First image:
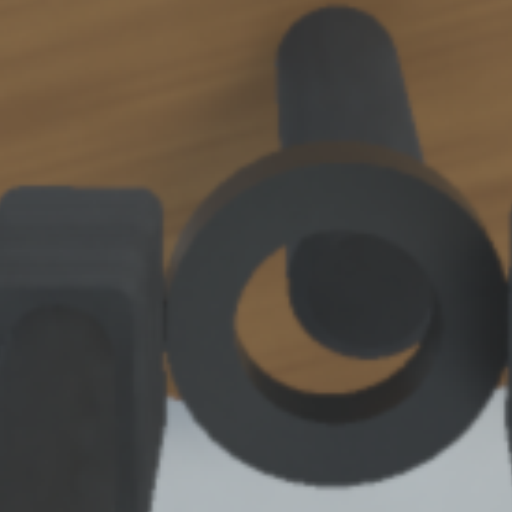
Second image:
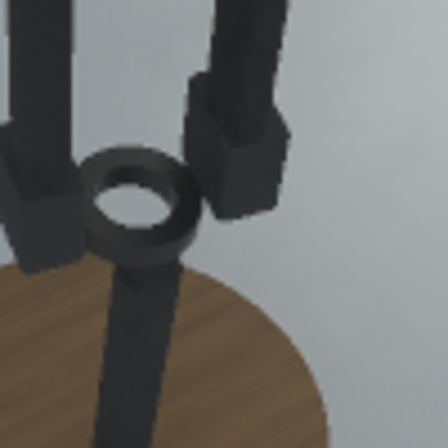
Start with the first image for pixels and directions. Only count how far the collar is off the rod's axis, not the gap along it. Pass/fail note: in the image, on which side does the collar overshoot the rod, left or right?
Left
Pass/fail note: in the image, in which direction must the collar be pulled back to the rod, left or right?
Right
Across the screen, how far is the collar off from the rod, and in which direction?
2.5 mm to the left
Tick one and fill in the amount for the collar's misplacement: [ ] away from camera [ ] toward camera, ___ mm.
Toward camera, 3.1 mm
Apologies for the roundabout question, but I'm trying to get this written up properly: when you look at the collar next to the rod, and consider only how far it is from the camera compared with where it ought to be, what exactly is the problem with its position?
It's too close to the camera
